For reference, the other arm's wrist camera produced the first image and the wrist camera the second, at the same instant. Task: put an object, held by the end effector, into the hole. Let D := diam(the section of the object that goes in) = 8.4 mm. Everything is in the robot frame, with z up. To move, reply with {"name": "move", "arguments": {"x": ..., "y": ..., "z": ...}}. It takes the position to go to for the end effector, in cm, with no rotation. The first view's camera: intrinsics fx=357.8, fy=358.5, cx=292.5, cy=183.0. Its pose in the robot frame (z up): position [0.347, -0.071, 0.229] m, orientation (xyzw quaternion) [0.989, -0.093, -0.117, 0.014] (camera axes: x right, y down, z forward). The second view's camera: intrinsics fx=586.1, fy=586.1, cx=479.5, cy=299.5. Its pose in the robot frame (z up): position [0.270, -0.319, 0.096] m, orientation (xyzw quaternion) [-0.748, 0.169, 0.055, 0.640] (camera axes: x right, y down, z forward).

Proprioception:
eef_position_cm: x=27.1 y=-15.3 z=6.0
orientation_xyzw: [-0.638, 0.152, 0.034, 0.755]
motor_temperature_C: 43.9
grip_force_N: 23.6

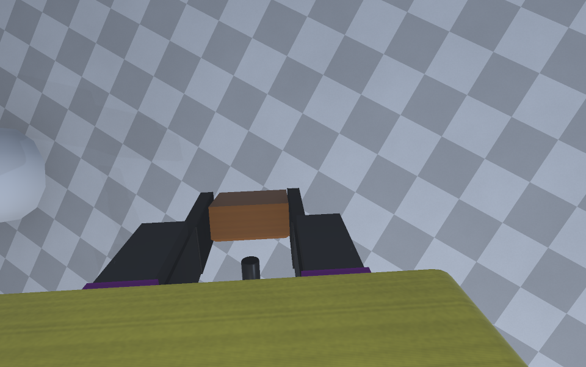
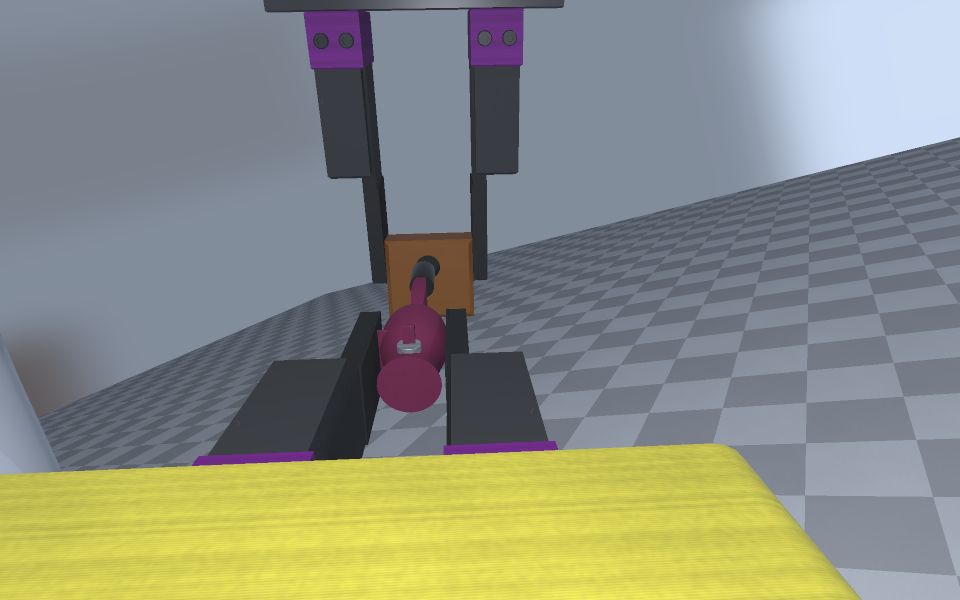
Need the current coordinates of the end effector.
x=27.1 y=-15.3 z=6.0

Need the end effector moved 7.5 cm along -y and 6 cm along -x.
{"name": "move", "arguments": {"x": 21.1, "y": -22.8, "z": 6.0}}
